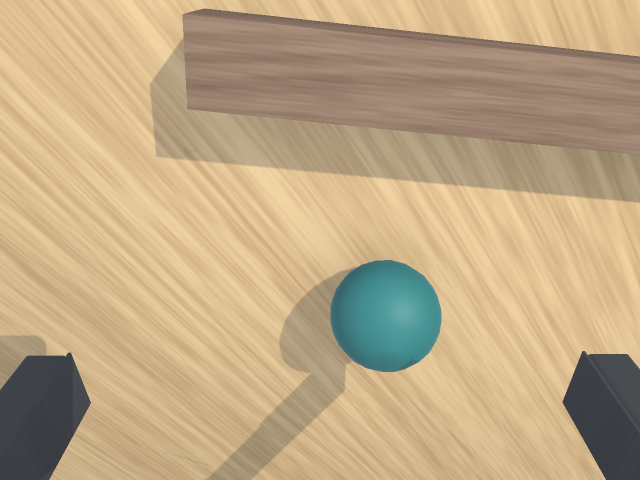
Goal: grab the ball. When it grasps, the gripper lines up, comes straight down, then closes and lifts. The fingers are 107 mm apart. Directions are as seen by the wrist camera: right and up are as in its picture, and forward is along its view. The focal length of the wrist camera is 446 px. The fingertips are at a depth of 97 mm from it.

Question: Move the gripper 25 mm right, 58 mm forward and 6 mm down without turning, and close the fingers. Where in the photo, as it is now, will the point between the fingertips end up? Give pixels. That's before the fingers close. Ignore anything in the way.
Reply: (394, 344)

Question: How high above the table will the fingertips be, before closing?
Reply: 22 mm

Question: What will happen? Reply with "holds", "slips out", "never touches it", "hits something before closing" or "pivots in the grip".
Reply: holds
